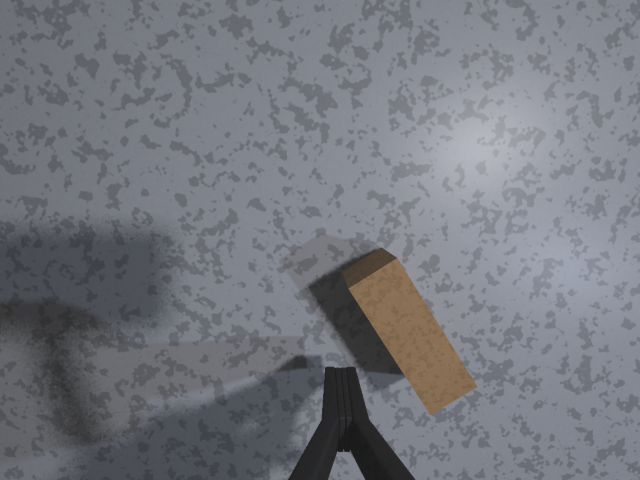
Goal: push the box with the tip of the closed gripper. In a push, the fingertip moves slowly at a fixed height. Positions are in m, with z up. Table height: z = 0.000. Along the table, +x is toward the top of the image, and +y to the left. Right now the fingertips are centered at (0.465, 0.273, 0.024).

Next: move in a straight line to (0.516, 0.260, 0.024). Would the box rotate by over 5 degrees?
Yes.

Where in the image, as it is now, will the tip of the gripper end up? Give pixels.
(371, 268)

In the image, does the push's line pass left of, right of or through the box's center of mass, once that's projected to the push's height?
Left of it

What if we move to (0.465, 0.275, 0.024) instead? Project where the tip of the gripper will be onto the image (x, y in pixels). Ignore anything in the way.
(336, 382)

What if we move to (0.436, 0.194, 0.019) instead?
(508, 434)

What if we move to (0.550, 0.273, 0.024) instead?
(341, 188)

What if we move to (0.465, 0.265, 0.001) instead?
(354, 357)

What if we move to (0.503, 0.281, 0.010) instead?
(322, 290)
